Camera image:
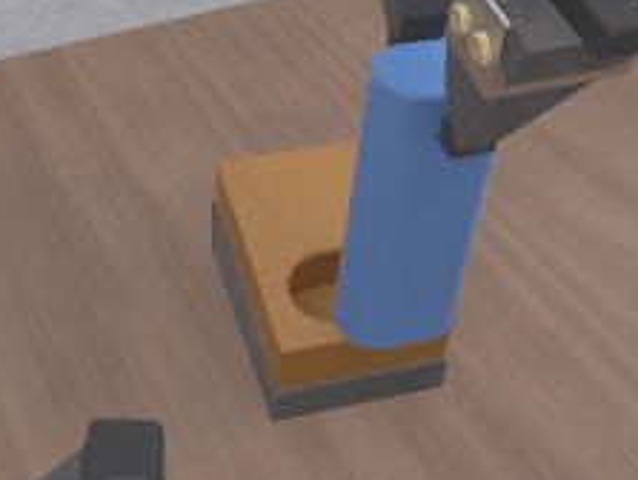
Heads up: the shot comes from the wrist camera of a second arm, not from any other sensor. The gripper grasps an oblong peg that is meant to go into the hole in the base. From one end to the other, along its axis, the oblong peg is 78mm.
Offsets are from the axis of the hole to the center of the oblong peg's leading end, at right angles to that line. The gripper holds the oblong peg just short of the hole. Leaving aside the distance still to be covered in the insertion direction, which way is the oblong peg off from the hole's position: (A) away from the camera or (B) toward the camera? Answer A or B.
B

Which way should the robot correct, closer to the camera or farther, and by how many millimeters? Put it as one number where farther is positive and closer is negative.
+8.9 mm

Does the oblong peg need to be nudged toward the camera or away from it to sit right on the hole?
Away from it

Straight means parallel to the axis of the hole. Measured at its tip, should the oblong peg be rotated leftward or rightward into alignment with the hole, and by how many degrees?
Leftward, 2°

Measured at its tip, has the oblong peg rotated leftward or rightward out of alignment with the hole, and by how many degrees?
Rightward, 2°

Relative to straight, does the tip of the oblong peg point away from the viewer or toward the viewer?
toward

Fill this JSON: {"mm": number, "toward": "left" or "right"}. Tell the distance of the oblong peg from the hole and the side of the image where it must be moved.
{"mm": 12.8, "toward": "left"}

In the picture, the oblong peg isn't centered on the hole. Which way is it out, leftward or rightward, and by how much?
Rightward, 12.8 mm

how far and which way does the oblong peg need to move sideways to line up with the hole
12.8 mm left
